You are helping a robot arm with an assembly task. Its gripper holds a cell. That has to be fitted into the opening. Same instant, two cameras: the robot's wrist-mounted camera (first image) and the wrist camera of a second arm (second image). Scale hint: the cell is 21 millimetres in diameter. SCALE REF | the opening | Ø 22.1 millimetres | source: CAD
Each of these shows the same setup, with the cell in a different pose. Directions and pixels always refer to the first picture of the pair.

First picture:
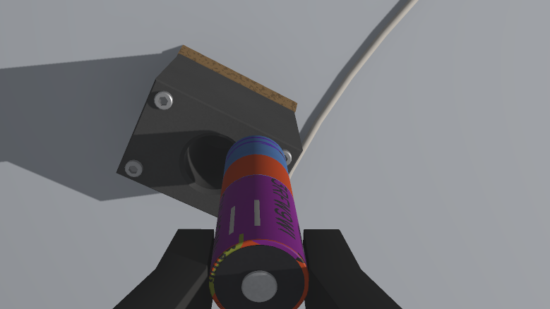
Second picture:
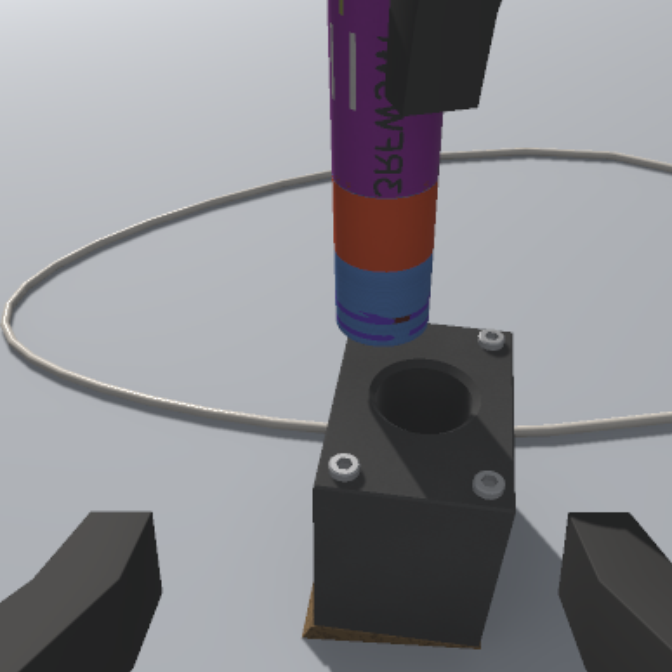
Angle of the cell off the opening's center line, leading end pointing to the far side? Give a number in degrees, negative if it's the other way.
2
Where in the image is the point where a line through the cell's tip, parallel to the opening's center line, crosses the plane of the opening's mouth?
(256, 152)

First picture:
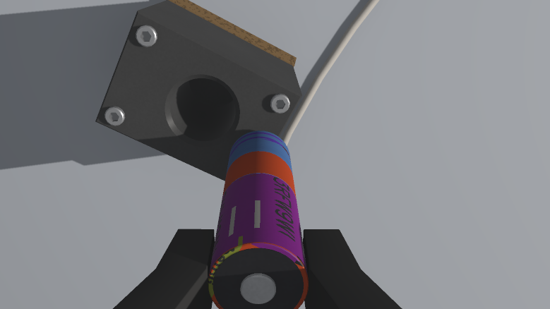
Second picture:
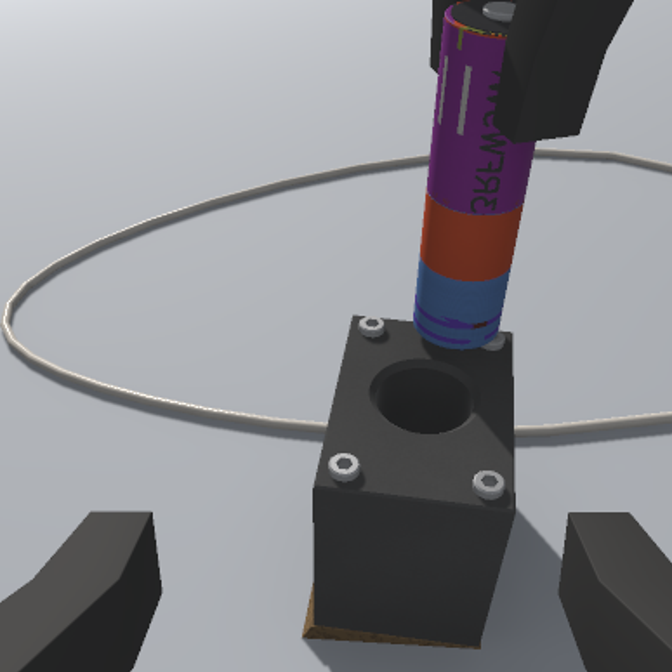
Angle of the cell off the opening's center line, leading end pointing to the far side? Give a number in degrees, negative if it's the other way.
0
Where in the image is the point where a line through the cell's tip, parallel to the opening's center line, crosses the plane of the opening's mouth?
(259, 156)

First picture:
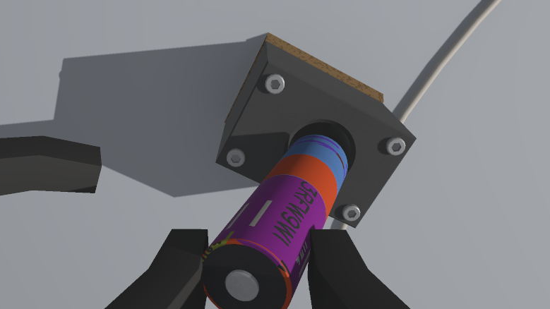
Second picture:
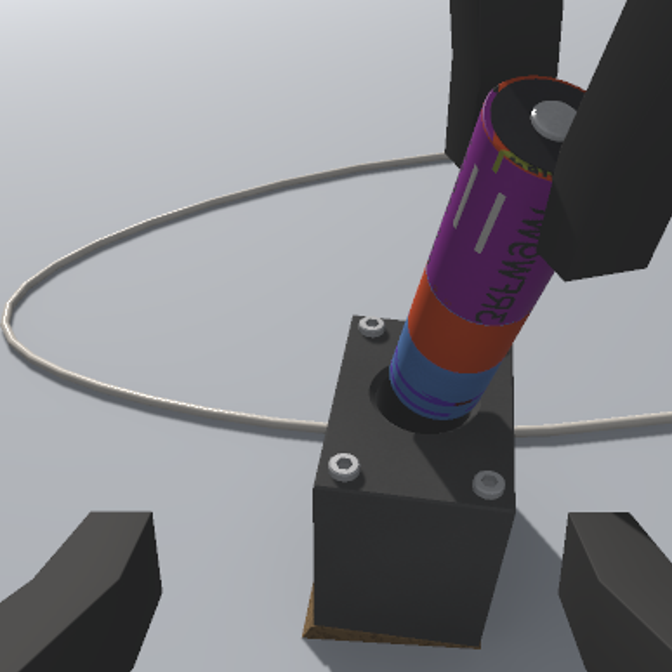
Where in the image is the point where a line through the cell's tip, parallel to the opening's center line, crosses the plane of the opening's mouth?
(315, 157)

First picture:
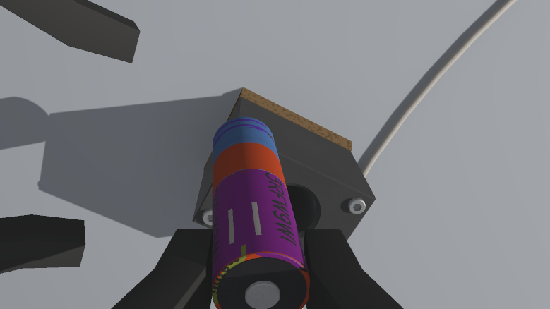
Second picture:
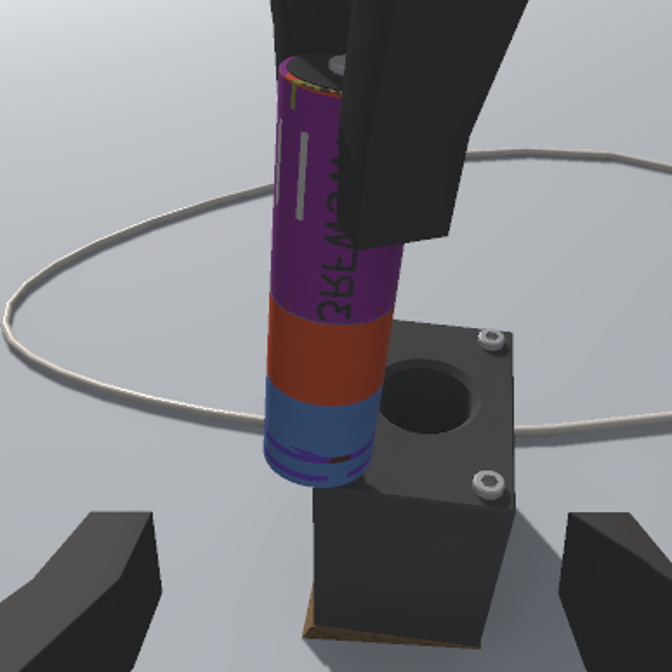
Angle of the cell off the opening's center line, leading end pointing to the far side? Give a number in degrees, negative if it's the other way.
-6
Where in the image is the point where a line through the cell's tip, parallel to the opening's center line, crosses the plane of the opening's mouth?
(243, 137)
